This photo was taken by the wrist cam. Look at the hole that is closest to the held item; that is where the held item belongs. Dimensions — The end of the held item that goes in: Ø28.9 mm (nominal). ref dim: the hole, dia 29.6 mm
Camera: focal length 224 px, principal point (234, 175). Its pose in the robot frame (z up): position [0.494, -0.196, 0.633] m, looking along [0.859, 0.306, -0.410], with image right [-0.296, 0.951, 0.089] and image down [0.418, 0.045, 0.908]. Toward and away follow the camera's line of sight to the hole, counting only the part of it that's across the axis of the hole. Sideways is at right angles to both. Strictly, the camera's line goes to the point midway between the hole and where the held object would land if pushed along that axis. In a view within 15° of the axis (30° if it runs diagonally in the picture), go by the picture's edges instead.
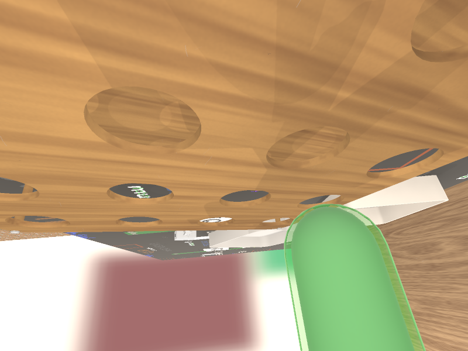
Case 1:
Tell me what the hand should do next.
It's lined up and straight, so guide it straight in.
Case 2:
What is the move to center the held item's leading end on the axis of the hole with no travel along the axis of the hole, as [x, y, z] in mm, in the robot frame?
[0.3, 0.1, 0.0]
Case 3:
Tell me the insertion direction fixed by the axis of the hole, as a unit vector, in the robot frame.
[0.00, 0.00, -1.00]
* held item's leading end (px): (321, 206)
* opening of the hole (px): (306, 151)
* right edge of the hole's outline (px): (349, 139)
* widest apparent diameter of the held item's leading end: 18 px
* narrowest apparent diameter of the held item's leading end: 4 px
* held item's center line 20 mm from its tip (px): (338, 272)
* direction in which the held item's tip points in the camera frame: [-0.09, -0.91, 0.41]
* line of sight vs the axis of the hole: 63°
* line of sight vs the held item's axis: 77°
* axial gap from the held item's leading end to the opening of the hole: 21 mm
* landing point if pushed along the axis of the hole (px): (306, 150)
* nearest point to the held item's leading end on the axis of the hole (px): (320, 206)
